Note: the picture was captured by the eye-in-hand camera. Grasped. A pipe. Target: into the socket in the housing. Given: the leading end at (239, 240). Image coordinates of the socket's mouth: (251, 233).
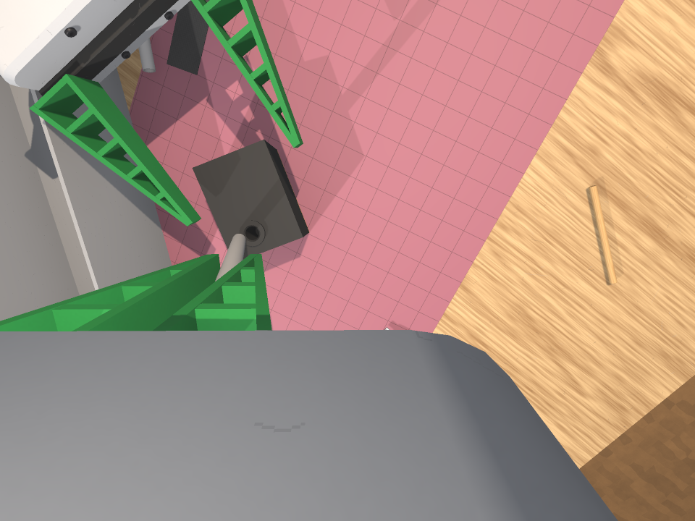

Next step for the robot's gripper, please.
Swing the pipe's back end 7 deg up in the image and 13 deg farther from the camera, pivoting on its leading end. Move the pipe 1.5 mm up in the image and 8.8 mm closer to the camera. Then slide it straight in.
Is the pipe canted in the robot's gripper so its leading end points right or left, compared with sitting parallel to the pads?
Left
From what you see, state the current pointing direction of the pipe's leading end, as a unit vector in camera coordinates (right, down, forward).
[-0.25, -0.21, 0.94]
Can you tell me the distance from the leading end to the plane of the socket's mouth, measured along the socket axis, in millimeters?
1.2
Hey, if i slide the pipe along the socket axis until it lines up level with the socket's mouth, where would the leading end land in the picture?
(239, 239)
